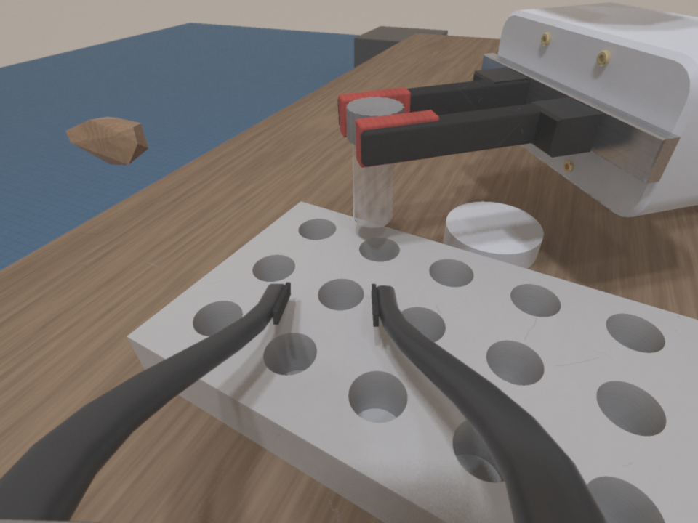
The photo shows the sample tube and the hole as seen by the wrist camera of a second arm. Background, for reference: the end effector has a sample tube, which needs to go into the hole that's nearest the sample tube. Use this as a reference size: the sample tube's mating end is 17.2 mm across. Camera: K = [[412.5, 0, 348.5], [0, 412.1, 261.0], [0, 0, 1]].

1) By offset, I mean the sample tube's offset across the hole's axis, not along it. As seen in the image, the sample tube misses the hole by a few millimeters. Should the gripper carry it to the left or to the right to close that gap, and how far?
To the right, 3 mm

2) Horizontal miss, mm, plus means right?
-3 mm

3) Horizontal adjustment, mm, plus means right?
3 mm

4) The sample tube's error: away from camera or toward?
Away from the camera.
